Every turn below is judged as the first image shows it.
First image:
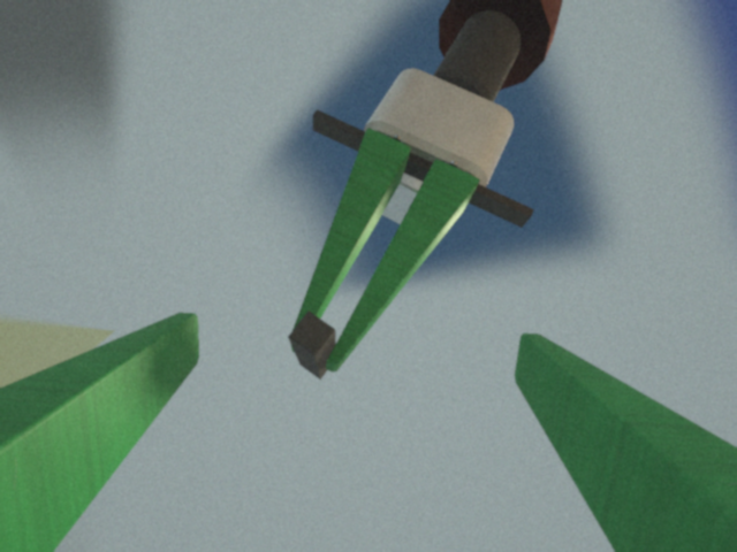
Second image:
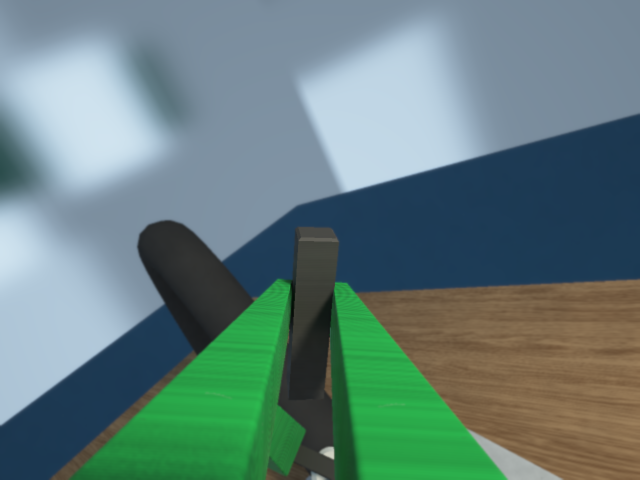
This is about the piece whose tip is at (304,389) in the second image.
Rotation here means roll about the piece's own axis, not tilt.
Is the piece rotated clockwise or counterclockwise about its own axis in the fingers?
clockwise
